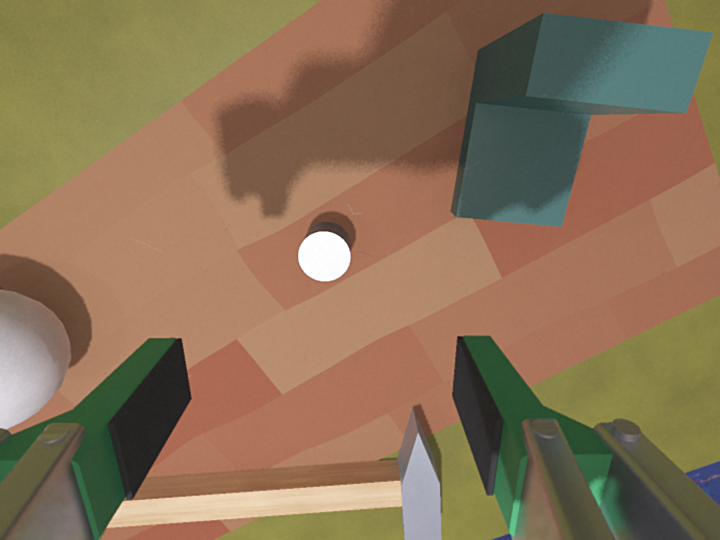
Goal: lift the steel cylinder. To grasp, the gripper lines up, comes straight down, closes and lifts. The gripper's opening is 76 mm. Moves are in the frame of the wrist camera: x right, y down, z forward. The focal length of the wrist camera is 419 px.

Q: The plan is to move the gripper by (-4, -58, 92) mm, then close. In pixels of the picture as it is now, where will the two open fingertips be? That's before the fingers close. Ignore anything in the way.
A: (253, 211) and (404, 210)

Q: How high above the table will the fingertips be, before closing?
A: 7 mm

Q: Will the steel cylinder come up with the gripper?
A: No

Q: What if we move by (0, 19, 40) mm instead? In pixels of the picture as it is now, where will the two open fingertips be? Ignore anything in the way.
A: (231, 393) and (430, 391)

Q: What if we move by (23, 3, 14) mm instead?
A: (279, 368) and (517, 366)

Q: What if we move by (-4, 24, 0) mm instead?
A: (173, 454) and (440, 451)

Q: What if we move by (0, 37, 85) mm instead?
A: (259, 404) and (415, 402)
